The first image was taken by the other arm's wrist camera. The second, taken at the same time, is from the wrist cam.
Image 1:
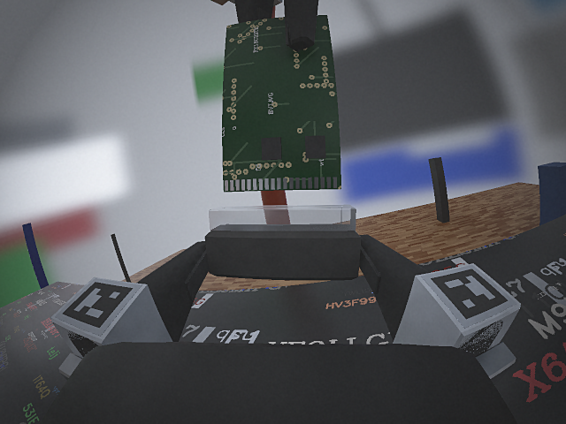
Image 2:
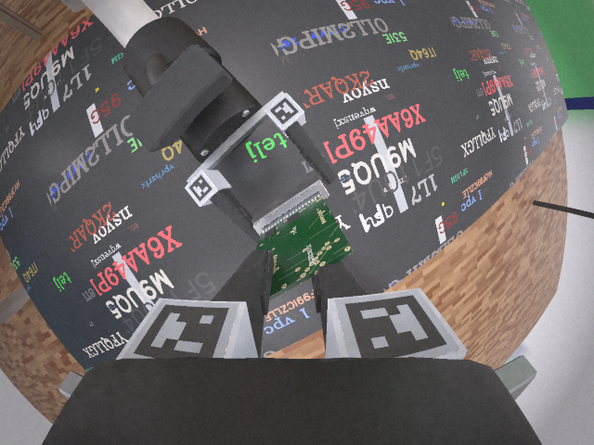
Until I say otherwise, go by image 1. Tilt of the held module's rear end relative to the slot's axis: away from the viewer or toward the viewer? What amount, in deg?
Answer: away, 0.3°
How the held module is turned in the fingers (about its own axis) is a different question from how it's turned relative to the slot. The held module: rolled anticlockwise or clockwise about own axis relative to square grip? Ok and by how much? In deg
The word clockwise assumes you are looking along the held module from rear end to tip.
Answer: anticlockwise, 31.3°
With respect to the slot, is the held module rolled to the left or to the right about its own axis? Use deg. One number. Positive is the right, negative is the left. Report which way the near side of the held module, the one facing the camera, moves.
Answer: 0.0
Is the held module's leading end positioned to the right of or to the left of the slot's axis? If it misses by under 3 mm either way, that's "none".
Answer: none
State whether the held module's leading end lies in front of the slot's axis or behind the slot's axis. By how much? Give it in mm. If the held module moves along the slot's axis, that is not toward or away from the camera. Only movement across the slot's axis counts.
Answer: behind, 0.2 mm
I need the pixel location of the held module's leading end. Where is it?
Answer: [280, 190]
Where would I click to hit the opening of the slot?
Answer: [281, 206]
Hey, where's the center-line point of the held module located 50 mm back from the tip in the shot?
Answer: [276, 53]
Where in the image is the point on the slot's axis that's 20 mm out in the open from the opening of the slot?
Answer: [279, 145]
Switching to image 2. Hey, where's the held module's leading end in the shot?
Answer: [290, 214]
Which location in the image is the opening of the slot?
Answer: [290, 211]
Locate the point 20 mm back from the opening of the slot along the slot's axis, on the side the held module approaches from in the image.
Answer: [290, 223]
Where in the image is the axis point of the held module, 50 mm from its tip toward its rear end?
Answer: [291, 257]
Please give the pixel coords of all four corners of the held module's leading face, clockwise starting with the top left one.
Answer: [261, 232], [319, 193], [321, 196], [262, 234]
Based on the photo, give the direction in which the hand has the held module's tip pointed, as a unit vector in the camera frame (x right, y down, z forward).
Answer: [-0.03, -0.33, 0.94]
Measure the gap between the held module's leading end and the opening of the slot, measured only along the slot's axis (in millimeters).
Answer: 5.4 mm
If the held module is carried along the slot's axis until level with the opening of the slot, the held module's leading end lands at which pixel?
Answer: [290, 211]
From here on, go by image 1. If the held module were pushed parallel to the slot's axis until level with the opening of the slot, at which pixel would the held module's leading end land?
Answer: [281, 206]
